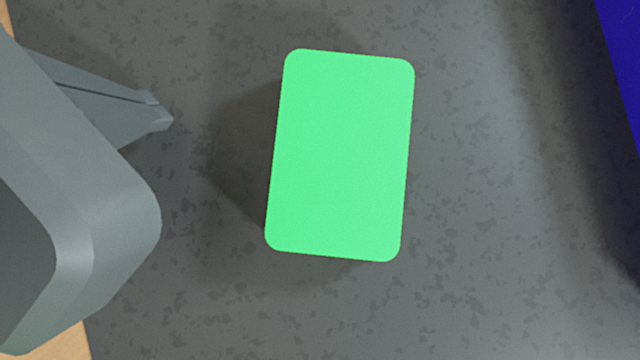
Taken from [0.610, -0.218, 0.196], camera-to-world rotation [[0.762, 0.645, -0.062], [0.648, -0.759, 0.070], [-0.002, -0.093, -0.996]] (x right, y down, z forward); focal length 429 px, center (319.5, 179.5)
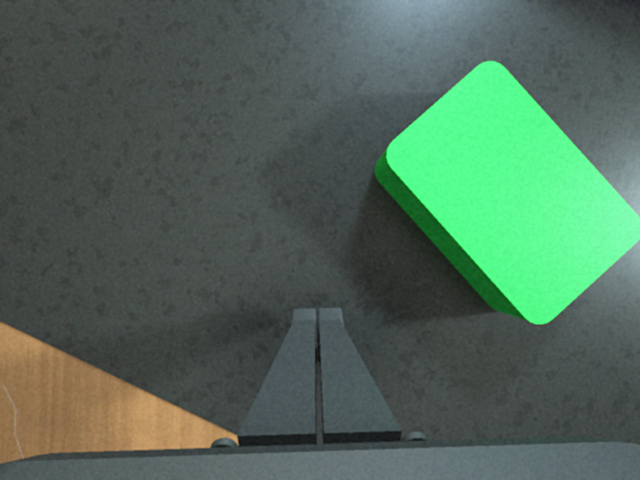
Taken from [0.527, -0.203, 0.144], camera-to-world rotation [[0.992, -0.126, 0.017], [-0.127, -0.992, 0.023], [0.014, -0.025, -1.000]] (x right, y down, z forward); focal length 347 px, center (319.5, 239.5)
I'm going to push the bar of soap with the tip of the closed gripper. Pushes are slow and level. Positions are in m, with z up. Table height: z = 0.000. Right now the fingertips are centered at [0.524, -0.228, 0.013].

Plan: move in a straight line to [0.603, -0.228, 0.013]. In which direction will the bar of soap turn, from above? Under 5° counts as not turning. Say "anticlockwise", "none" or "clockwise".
anticlockwise

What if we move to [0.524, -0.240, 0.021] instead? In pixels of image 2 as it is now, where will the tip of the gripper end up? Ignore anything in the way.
[321, 354]
